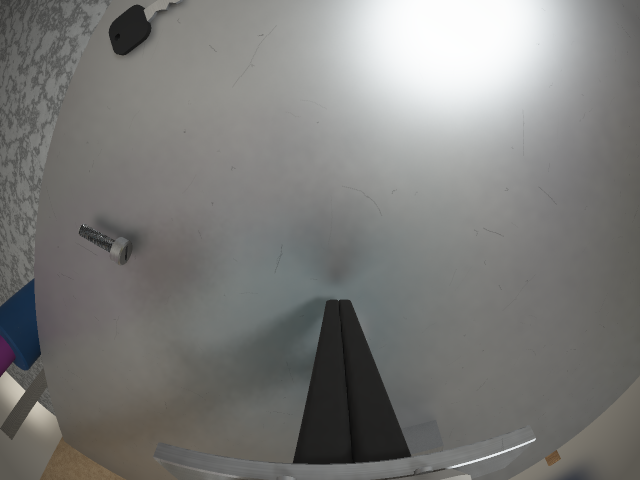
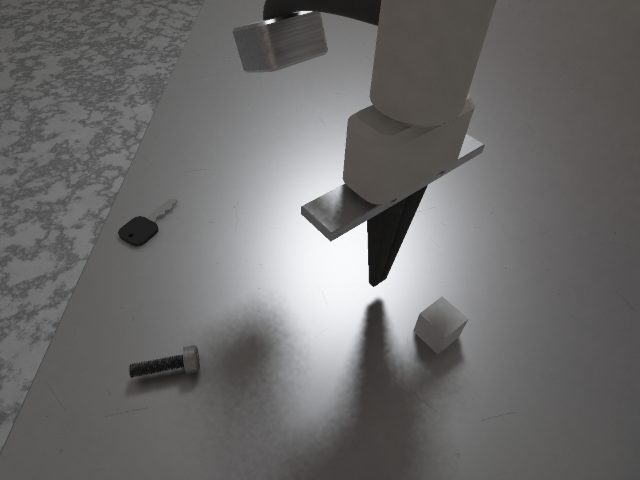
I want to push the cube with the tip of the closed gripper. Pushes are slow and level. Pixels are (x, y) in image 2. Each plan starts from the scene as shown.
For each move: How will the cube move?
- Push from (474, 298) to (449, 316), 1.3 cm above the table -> It slides along with almost no turn.
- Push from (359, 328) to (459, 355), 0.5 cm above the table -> It slides, and turns counterclockwise by about 30° (seen from above).
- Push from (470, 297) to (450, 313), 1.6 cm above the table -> It slides along with almost no turn.
